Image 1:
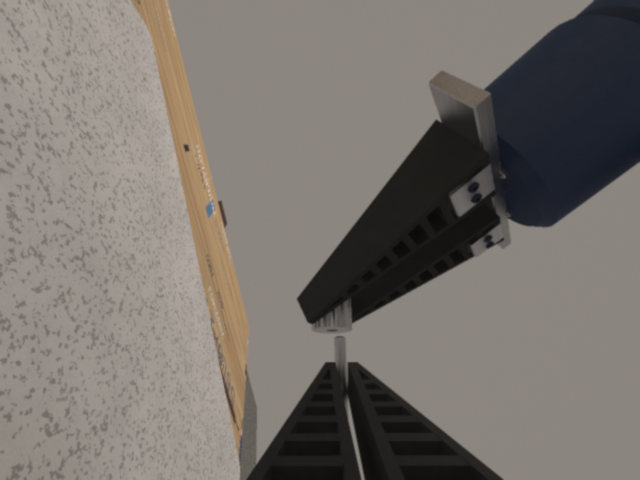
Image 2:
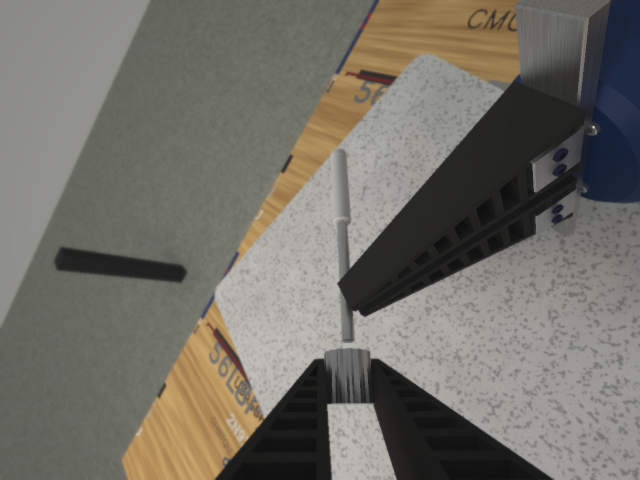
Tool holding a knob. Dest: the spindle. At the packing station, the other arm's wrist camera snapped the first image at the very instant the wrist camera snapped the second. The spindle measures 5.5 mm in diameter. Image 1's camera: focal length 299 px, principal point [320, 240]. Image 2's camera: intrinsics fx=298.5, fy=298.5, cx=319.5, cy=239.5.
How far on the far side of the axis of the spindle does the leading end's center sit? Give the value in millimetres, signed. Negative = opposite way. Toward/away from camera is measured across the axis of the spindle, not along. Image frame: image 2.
4.5
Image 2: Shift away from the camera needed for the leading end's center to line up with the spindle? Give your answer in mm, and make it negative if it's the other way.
-4.5
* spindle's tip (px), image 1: [339, 336]
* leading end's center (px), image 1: [331, 330]
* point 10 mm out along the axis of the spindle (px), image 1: [339, 315]
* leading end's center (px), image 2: [347, 352]
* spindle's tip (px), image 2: [348, 342]
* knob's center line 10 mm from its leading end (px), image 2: [348, 377]
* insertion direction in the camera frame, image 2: [-0.01, -0.86, 0.51]
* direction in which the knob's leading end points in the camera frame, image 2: [-0.01, -0.86, 0.51]
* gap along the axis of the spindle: 3.4 mm
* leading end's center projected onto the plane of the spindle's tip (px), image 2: [346, 344]
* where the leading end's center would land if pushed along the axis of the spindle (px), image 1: [332, 337]
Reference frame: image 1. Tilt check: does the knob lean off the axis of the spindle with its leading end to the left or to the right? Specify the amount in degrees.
0°
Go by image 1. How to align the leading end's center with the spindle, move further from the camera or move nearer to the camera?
nearer
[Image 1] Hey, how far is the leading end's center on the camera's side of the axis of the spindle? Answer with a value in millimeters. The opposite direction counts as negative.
-2.6
